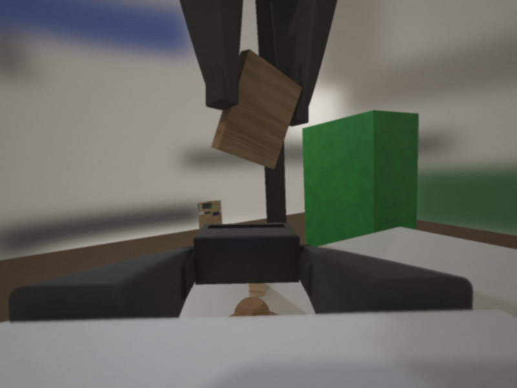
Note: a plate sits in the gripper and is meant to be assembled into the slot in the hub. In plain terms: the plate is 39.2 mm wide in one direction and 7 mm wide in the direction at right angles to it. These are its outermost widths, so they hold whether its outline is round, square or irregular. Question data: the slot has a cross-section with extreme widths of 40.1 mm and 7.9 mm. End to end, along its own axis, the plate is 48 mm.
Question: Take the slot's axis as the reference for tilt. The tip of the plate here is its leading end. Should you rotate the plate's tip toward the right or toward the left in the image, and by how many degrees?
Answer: Toward the right, 19°
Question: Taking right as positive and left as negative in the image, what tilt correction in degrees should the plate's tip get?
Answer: 19°
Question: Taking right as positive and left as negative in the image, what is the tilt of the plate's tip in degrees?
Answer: -19°
